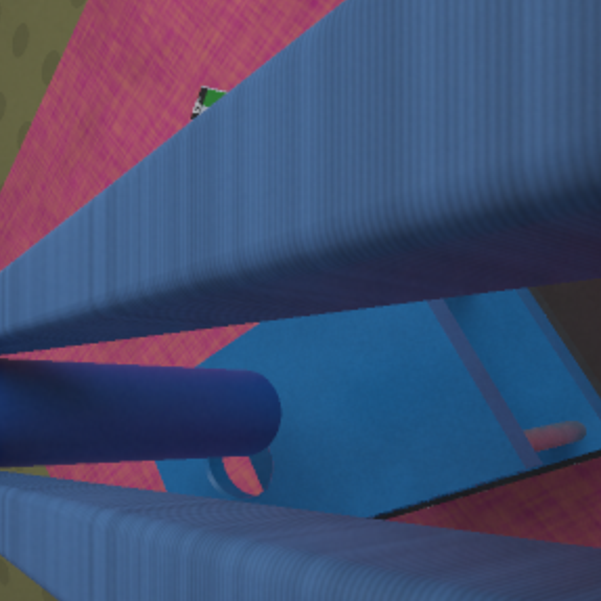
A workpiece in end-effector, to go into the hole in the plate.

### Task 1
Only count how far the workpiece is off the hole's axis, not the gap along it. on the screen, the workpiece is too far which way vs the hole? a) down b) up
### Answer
b
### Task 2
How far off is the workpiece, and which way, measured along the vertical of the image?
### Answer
11.8 mm toward the top
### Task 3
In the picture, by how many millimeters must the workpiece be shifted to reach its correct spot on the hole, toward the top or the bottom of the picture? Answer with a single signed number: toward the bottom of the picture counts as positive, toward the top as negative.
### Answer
+11.8 mm
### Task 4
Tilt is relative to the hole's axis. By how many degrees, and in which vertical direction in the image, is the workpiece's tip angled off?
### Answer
5° down
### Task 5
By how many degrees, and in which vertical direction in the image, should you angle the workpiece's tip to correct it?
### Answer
5° up
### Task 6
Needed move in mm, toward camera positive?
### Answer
-25.7 mm
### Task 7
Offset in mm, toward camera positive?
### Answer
25.7 mm
